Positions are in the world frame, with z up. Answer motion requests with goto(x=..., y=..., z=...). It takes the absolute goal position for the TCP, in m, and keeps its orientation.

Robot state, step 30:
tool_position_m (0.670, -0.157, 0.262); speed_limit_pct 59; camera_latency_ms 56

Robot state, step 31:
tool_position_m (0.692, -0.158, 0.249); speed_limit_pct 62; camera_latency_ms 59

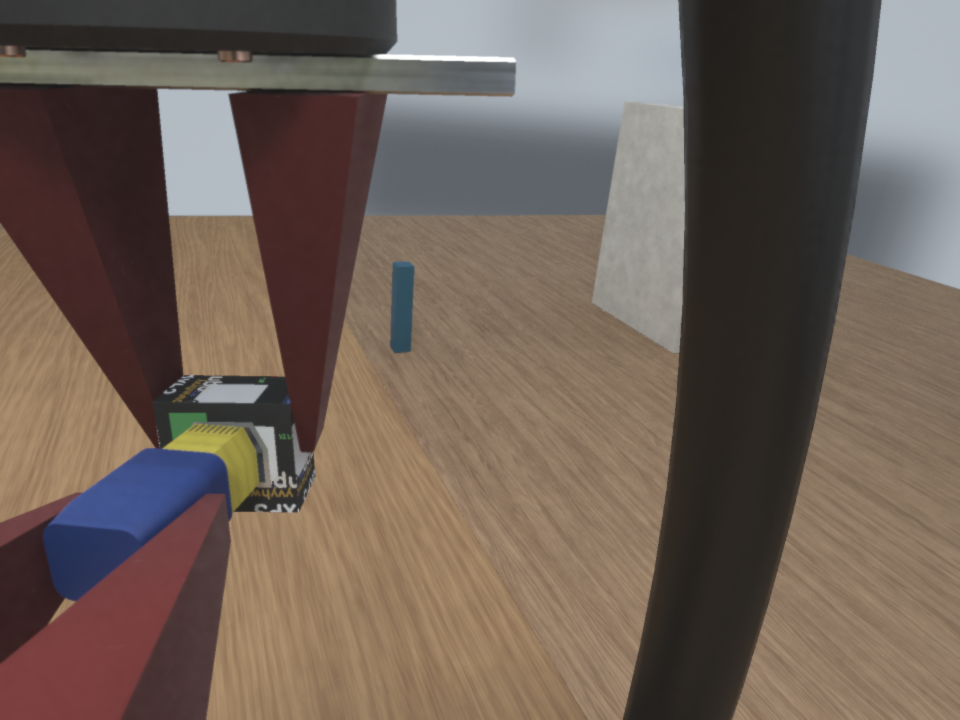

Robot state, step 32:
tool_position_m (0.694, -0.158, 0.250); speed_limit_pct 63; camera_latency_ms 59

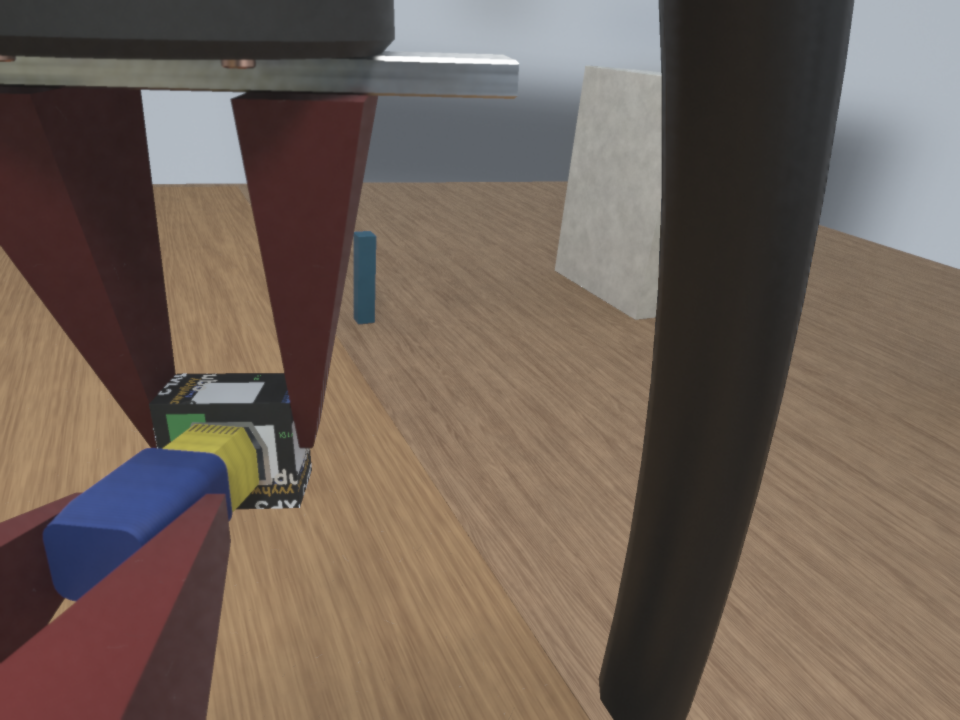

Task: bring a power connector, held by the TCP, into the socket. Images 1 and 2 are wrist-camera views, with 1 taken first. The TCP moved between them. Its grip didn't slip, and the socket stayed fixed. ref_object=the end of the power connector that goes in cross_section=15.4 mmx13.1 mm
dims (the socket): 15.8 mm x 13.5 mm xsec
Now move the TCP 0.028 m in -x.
goto(x=0.666, y=-0.158, z=0.250)

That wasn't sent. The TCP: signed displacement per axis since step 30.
(0.024, -0.001, -0.012)

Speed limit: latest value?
63%
